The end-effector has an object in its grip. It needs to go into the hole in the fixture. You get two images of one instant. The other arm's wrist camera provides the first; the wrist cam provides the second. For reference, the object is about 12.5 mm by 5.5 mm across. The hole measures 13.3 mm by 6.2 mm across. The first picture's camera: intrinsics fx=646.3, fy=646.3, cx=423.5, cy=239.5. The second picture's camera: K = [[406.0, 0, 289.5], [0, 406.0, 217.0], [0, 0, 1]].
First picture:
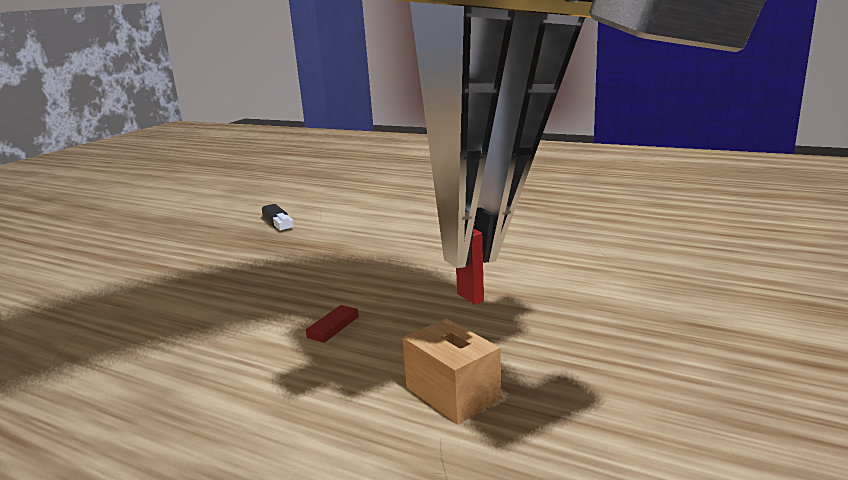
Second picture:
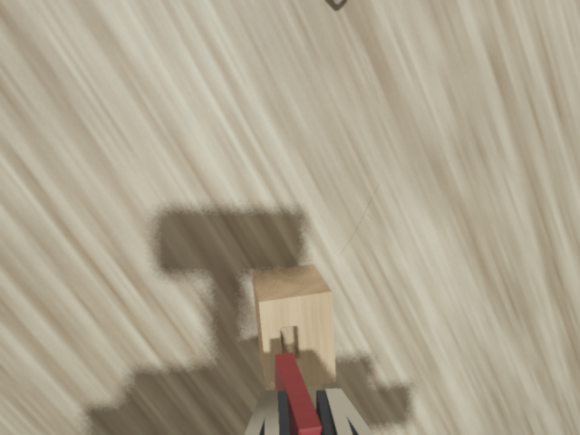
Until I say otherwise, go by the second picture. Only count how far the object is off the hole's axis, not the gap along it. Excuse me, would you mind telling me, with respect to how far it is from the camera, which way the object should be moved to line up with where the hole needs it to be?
Farther from the camera
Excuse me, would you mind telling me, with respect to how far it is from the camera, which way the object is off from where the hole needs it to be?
Too near the camera
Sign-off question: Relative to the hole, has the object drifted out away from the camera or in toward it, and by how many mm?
In toward the camera, 5.4 mm
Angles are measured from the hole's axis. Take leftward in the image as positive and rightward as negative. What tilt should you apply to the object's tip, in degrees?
-2°
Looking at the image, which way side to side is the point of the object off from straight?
Left
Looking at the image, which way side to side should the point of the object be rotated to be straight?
Right
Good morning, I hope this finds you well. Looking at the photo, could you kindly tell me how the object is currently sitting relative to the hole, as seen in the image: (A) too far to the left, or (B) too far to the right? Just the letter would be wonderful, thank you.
A
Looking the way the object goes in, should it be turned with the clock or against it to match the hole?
Against it
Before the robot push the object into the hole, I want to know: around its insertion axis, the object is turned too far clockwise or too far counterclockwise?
Too far clockwise
